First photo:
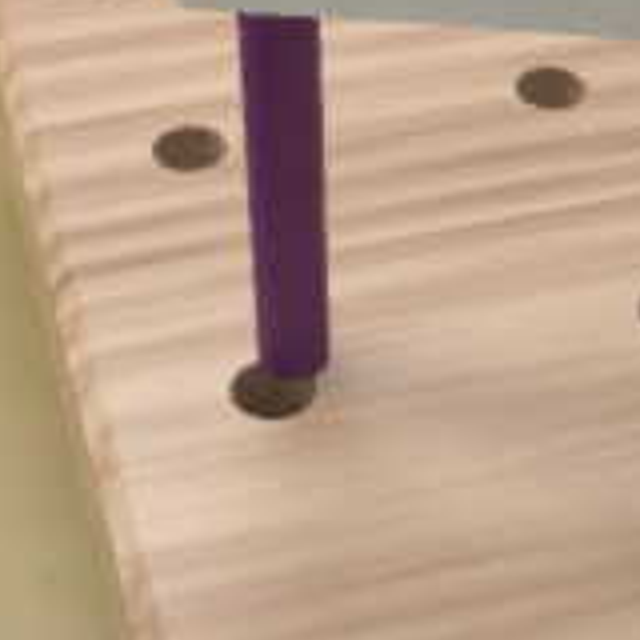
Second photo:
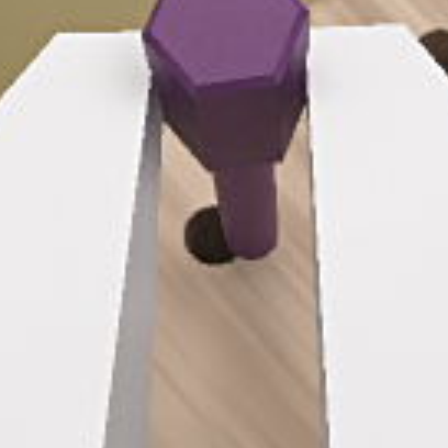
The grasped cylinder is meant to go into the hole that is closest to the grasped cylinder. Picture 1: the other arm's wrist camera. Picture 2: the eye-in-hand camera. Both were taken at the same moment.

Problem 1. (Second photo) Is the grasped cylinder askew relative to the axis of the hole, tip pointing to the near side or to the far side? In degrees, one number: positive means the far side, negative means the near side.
0

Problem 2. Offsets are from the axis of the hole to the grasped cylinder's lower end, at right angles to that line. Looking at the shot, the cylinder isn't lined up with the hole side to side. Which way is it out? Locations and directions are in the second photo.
Right
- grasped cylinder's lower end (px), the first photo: (294, 355)
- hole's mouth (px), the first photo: (273, 388)
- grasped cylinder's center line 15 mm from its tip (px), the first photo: (285, 167)
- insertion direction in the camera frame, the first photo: [0.04, 0.69, 0.72]
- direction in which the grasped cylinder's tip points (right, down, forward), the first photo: [0.04, 0.69, 0.72]
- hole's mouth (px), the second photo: (215, 235)
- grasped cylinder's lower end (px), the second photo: (251, 234)
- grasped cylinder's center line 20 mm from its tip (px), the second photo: (242, 163)
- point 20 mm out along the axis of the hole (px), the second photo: (199, 165)
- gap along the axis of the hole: 0.2 mm
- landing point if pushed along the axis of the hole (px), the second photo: (251, 234)
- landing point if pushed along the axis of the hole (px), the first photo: (294, 357)

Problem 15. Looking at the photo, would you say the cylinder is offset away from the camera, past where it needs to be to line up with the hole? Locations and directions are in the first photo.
Yes

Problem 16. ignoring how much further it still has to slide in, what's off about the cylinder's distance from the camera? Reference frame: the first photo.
it's too far

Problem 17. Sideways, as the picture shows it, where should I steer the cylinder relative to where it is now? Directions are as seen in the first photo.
Further left
